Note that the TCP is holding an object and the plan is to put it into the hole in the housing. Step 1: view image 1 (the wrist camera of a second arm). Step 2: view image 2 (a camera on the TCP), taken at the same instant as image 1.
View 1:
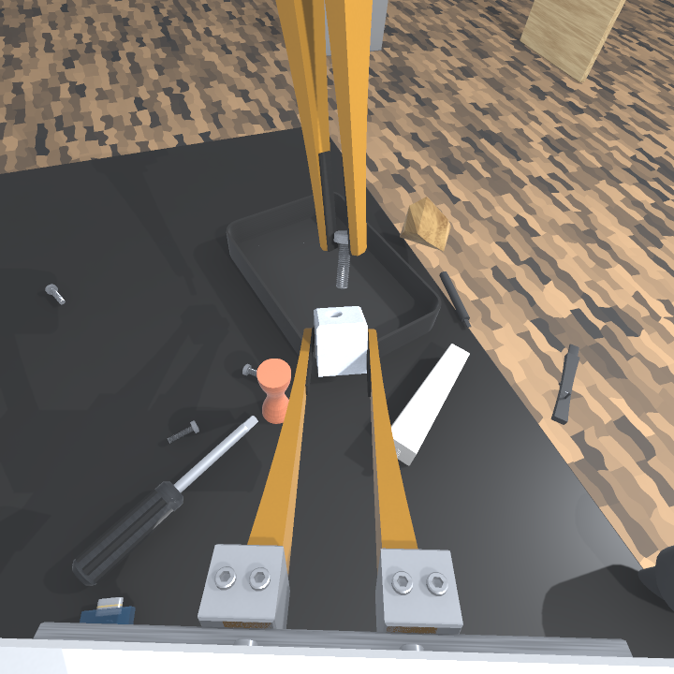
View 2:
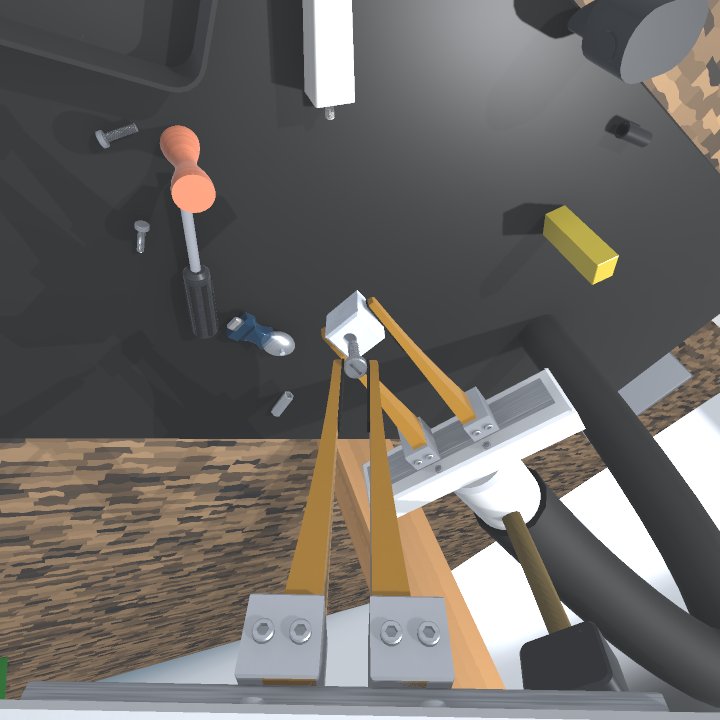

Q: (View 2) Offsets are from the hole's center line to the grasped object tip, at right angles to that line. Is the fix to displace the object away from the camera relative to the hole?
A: Yes

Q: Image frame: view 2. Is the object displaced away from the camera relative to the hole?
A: No

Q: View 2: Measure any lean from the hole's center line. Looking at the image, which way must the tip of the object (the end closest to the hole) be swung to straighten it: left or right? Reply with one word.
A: right

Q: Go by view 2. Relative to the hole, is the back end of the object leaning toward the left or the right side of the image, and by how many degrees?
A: Toward the right side, 2.6 degrees

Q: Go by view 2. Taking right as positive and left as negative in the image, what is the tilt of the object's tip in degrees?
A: -2.6°

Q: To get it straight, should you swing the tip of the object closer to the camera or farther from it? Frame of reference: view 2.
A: closer

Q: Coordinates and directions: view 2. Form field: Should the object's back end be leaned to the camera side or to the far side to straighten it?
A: The back end should be leaned 5.5° to the far side.

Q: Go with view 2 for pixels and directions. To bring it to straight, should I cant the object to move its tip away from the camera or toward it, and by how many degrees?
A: Tip toward the camera, 5.5°

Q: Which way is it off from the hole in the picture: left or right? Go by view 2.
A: Right
